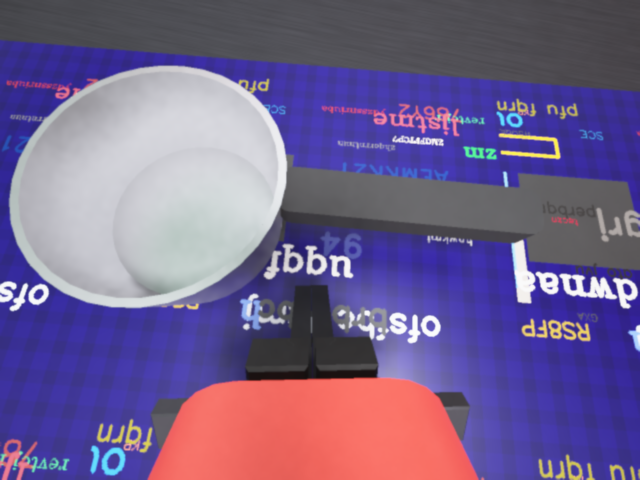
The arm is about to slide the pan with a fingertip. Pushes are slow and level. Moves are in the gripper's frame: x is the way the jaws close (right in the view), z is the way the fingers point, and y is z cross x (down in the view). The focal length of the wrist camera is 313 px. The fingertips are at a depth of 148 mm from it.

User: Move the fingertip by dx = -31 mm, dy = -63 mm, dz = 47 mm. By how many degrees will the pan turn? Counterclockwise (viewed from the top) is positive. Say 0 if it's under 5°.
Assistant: 37

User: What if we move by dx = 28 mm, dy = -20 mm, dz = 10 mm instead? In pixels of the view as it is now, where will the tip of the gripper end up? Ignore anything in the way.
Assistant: [368, 255]

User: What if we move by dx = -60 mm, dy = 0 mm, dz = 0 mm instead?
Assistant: [183, 304]
